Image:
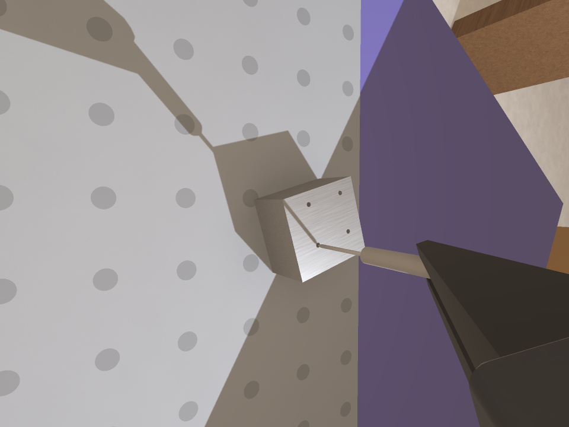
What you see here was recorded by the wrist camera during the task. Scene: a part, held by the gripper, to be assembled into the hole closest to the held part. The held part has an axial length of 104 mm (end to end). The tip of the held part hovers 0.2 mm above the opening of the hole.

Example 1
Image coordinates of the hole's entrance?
(318, 245)
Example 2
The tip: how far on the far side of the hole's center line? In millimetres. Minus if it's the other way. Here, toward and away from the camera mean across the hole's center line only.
0
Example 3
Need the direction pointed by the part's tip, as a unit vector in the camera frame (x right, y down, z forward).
[-0.53, -0.05, 0.85]
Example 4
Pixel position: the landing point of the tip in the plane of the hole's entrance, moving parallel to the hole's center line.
(318, 245)
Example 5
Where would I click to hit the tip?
(318, 245)
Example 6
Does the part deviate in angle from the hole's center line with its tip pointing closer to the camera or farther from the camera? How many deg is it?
farther, 2°
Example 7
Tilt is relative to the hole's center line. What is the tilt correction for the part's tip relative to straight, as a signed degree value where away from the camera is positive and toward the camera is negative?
-2°
